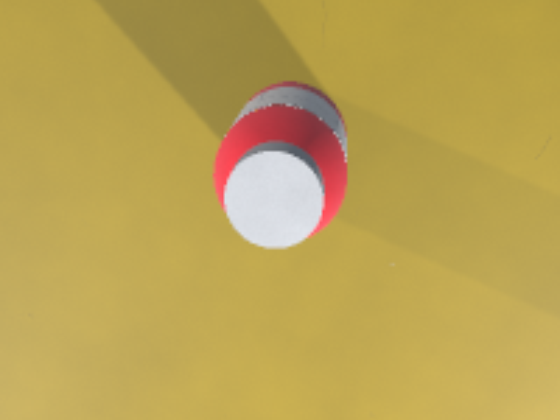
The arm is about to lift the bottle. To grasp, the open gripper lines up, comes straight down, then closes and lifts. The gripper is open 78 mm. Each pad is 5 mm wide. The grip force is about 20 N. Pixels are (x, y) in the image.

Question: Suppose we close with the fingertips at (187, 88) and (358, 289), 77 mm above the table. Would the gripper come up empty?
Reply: No
